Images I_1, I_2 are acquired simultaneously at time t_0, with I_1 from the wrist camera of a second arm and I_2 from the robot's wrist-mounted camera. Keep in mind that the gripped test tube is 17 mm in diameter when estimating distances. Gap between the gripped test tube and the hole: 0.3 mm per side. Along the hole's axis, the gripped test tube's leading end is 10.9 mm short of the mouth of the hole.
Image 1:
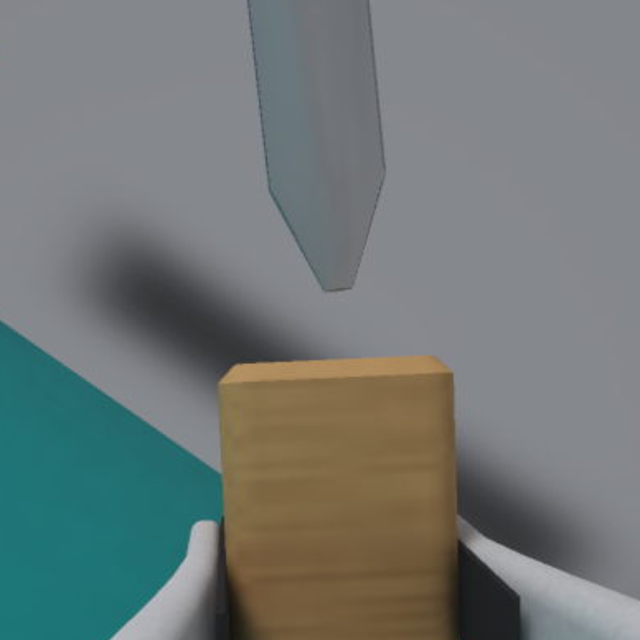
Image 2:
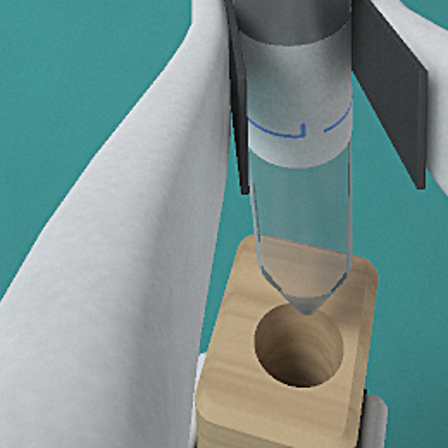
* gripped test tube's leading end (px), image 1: [338, 289]
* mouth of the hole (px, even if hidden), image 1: [336, 364]
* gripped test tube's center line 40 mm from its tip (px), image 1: [308, 4]
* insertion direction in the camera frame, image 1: [0.05, 0.99, 0.09]
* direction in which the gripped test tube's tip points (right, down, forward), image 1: [0.12, 0.99, 0.11]
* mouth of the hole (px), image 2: [298, 343]
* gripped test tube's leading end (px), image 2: [307, 305]
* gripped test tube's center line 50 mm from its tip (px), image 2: [296, 117]
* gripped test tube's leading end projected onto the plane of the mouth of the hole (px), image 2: [304, 337]
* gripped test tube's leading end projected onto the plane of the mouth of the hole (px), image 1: [340, 364]
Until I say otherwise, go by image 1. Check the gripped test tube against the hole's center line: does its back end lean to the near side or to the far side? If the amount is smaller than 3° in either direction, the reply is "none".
none
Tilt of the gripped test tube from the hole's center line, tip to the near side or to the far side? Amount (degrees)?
far side, 2°
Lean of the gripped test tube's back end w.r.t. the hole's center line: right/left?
left
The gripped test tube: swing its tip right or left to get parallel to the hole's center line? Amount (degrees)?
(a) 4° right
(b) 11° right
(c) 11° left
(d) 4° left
d
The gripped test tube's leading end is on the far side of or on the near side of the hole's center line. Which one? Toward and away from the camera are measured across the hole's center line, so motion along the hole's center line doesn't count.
far side
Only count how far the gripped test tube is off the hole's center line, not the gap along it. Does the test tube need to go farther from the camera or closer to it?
Closer to the camera, by 2 mm.
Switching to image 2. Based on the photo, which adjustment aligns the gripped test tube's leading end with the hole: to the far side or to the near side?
near side
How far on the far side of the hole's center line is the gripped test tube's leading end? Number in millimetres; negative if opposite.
1
